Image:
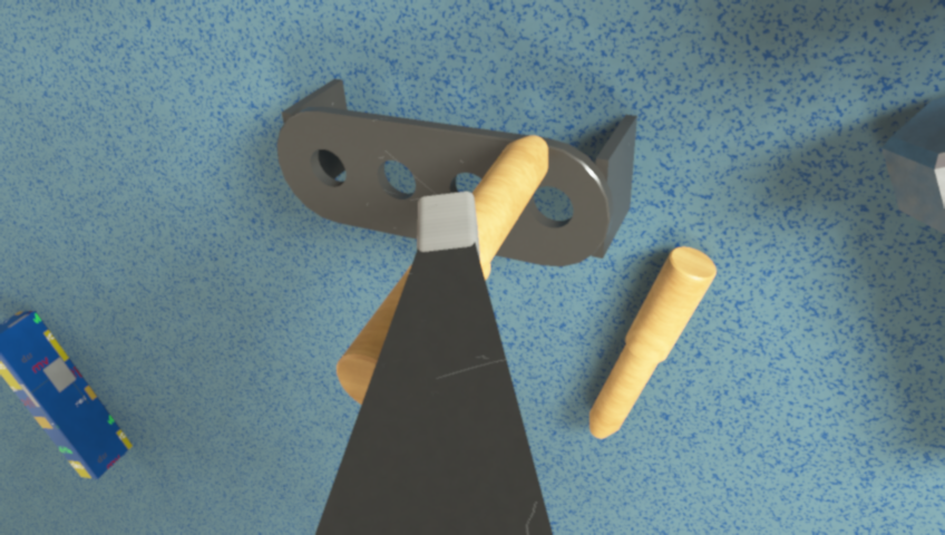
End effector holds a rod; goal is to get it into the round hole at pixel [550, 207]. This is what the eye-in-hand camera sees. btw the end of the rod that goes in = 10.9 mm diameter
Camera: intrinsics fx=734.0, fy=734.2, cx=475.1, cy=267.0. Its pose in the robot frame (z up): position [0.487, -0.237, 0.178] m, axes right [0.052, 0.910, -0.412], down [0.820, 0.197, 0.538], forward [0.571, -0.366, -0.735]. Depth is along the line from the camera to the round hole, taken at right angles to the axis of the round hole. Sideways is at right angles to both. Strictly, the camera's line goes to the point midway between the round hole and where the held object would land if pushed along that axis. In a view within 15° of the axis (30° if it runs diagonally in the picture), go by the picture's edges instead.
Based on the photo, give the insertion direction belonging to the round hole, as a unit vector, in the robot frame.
[0.00, 0.00, -1.00]

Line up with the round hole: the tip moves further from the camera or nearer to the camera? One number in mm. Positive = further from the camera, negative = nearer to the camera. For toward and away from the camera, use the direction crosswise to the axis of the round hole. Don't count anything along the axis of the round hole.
11.0

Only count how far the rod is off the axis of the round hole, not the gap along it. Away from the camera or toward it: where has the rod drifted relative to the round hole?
Toward it

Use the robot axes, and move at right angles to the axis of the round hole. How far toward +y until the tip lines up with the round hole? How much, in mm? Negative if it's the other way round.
3.9

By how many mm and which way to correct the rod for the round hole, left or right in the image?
11.7 mm right

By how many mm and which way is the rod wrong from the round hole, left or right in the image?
11.7 mm left

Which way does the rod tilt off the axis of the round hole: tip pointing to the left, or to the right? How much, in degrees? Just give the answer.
3.2° left

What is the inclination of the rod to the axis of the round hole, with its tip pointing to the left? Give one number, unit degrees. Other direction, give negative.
3.2

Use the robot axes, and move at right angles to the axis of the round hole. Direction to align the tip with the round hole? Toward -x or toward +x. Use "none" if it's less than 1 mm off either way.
+x

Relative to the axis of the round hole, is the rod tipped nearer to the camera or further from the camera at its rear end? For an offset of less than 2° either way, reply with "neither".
further
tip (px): (534, 147)
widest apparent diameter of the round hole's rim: 47 px
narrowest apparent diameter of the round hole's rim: 38 px
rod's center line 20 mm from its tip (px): (503, 193)
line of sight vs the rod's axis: 35.4°
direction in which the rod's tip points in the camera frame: [0.39, -0.60, 0.70]

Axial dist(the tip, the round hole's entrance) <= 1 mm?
yes
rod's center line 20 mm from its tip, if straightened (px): (501, 187)
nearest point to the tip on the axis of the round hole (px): (550, 208)
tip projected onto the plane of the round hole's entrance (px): (535, 147)
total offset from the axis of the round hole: 16.0 mm
